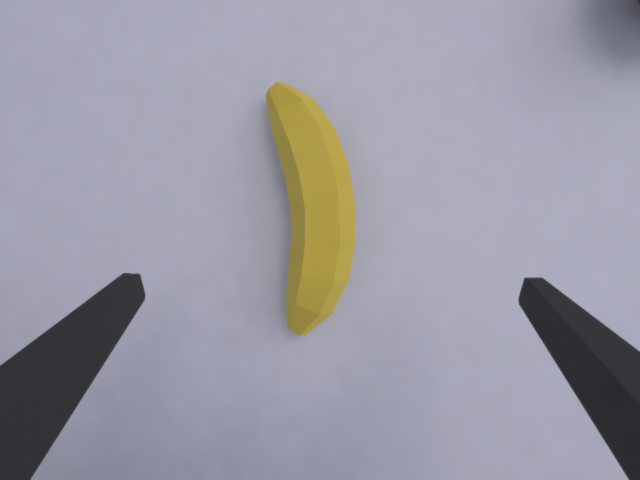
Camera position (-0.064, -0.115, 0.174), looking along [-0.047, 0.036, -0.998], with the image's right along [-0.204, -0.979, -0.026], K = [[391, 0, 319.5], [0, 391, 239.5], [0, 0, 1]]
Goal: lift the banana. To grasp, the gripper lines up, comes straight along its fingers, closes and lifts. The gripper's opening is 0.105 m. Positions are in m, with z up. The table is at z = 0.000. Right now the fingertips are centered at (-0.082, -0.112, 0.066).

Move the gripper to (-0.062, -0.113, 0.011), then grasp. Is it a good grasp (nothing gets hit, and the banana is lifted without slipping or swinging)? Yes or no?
Yes

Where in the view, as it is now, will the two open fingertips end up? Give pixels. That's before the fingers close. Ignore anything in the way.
(197, 217) and (450, 218)
